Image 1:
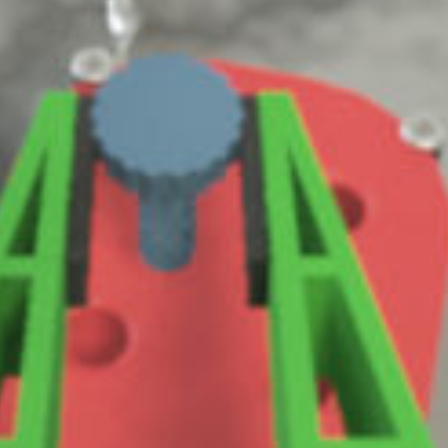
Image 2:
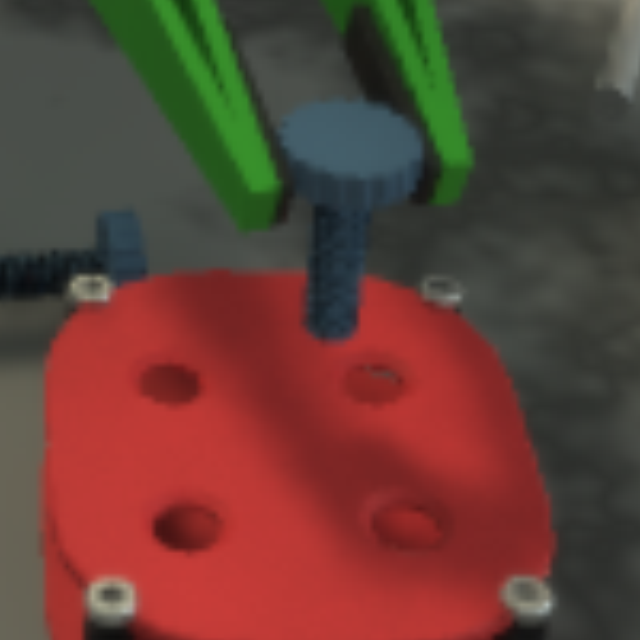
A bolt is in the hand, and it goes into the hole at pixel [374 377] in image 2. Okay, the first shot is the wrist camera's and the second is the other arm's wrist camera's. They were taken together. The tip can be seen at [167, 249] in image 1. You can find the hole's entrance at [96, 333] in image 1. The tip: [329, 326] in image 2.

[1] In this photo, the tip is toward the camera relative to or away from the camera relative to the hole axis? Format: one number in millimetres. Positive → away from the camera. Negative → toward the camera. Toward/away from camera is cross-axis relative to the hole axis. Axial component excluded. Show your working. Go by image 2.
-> Image 2: tip at [329, 326], hole at [374, 377]
Image 1: tip at [167, 249], hole at [96, 333]
Let g be the gap along the axis, d the offset away from image 2's camera, and s the offset to the right in image 2
s ≈ -5.3 mm
In image 2 it looks 4.6 mm out along the axis: 0.78 g + 0.62 d + 0.01 s = 4.6
In image 1 it looks 7.9 mm out along the axis: 0.49 g - 0.75 d + 0.44 s = 7.9
Solving: g = 11.1 mm, d = -6.4 mm
So: -6.4
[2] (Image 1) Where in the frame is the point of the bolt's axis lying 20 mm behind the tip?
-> [167, 135]
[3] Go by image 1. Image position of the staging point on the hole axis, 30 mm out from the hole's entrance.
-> [86, 172]
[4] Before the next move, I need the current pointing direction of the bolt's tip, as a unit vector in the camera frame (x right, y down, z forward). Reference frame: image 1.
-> [0.00, 0.67, 0.74]
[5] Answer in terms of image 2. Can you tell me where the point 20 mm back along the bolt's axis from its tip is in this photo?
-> [346, 166]
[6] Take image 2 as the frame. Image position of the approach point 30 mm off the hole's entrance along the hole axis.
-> [402, 147]
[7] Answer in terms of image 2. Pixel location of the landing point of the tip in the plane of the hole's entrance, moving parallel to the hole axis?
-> [320, 408]
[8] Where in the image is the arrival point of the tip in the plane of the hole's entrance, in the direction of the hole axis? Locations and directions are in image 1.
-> [167, 304]
